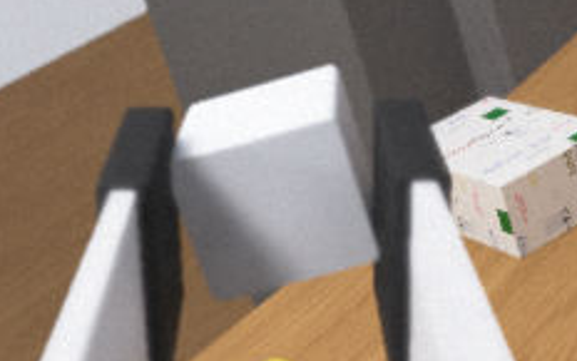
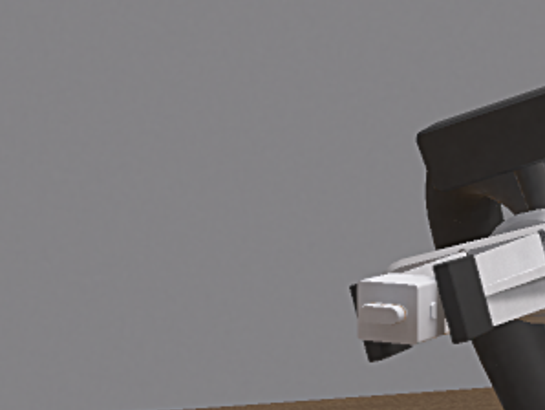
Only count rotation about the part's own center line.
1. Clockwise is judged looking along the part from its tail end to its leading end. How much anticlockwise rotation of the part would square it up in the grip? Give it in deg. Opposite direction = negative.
-16
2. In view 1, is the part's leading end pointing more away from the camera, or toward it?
Away
